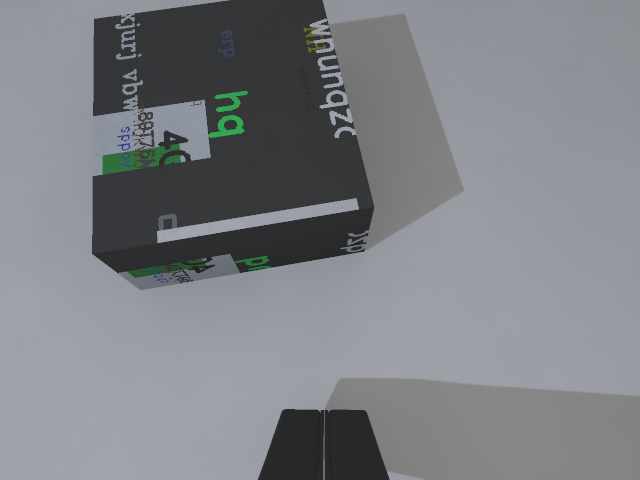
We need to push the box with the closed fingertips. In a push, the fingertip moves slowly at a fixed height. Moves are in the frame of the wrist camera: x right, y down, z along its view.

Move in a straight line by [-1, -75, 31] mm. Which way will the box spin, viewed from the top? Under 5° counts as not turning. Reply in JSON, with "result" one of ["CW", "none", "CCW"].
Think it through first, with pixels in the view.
The push goes from [324, 439] to [319, 161].
In the view, it goes mostly up.
The center of mass is at [231, 137]. Projected to the push's height, it's at [234, 148].
The push's line passes right of the center of mass.
Pushing up, right of the center of mass, turns it counterclockwise.
Answer: {"result": "CCW"}
